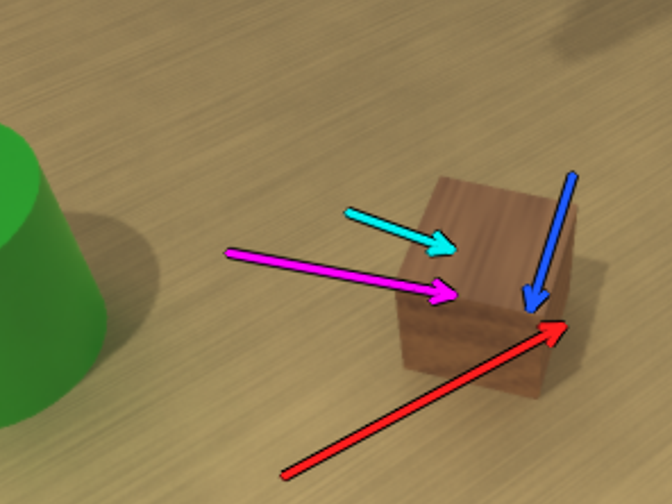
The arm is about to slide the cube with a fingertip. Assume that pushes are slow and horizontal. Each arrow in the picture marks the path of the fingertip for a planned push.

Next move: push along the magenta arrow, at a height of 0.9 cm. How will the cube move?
It slides along with almost no turn.
